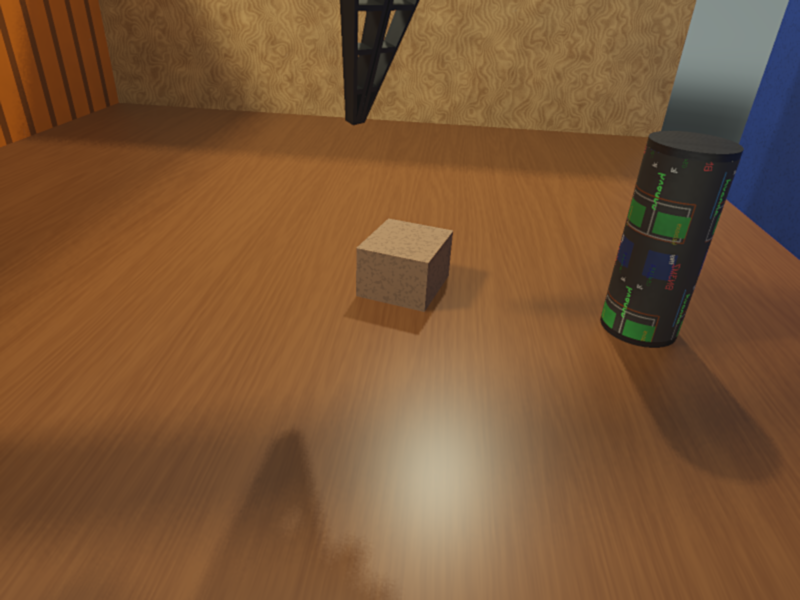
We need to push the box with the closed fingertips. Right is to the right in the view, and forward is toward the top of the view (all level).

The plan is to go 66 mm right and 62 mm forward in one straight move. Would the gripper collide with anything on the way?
No.
